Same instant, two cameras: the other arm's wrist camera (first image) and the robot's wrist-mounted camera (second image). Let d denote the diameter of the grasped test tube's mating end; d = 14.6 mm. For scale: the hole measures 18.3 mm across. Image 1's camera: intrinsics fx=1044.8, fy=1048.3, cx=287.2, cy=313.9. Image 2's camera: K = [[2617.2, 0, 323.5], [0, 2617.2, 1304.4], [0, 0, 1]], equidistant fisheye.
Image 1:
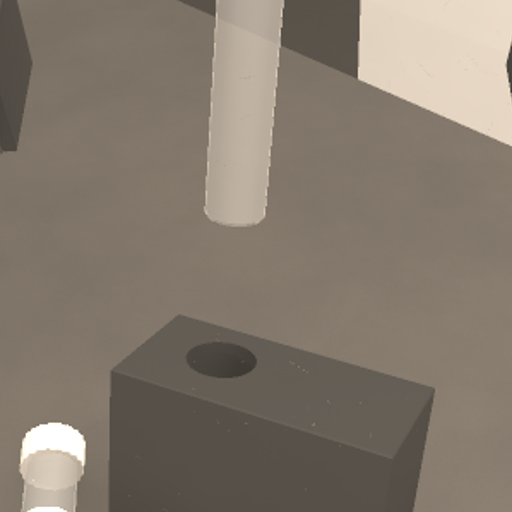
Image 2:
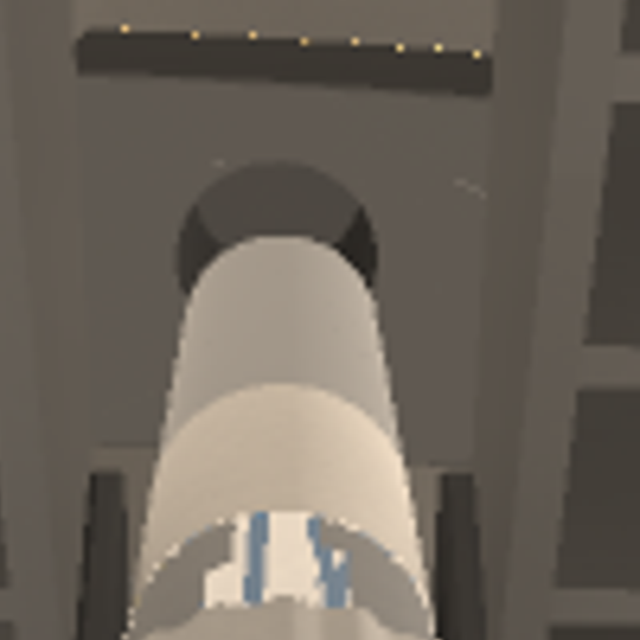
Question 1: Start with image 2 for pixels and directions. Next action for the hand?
It's lined up and straight, so push it straight in.
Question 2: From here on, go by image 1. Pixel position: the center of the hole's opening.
(221, 359)
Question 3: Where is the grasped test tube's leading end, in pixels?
(234, 216)
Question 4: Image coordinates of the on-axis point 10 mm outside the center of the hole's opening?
(223, 325)
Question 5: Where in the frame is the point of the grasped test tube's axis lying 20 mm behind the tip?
(240, 135)
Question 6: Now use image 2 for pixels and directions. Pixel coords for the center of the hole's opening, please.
(276, 258)
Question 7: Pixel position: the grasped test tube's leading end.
(280, 325)
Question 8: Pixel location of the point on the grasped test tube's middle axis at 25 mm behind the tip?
(280, 393)
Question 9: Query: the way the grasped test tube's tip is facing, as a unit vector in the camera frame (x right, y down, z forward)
[-0.02, -0.53, 0.85]
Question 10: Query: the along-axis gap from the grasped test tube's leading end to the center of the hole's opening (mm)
39
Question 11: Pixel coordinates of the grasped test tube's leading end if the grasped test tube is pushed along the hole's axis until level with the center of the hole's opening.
(280, 246)
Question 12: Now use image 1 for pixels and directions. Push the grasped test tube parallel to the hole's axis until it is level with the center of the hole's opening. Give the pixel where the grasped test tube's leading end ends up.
(224, 357)
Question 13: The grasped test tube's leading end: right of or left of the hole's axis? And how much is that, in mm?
1 mm right
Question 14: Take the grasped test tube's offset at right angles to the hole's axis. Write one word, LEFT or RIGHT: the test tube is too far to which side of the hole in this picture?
RIGHT
